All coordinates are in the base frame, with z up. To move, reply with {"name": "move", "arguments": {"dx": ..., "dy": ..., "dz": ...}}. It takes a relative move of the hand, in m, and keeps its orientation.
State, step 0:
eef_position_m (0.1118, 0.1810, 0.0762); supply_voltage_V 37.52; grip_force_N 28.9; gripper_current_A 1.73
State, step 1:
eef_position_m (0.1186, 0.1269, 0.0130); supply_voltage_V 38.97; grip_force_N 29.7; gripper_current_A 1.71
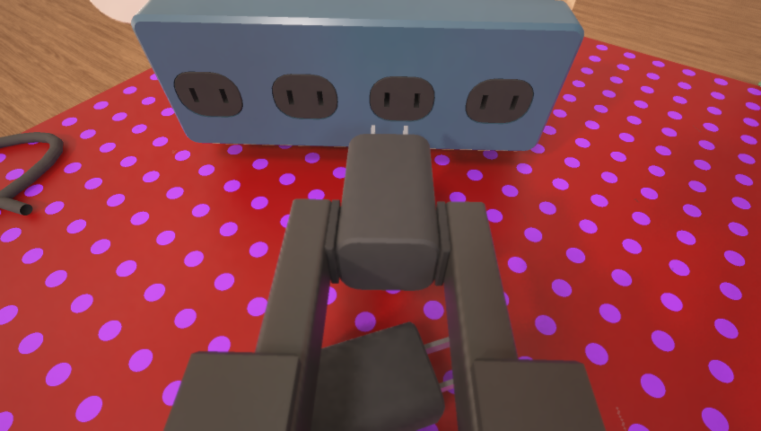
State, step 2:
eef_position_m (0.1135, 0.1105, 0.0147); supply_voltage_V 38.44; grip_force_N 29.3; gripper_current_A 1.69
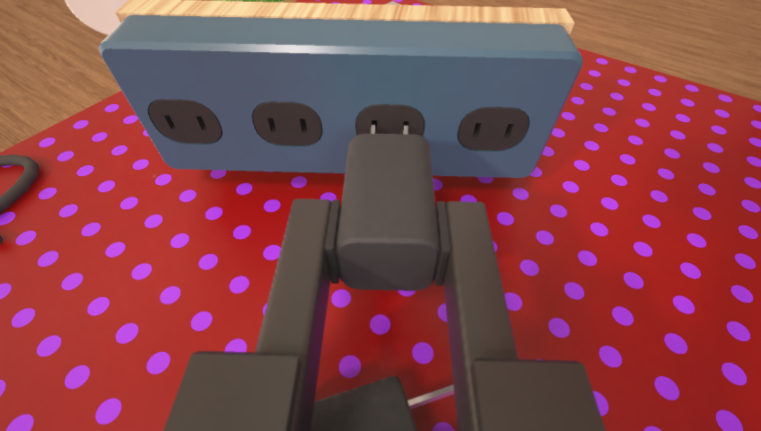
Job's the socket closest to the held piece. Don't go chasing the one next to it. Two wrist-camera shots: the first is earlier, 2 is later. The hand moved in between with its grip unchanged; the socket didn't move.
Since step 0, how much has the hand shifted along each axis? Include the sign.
(0.0017, -0.0705, -0.0615)
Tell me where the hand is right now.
(0.1135, 0.1105, 0.0147)
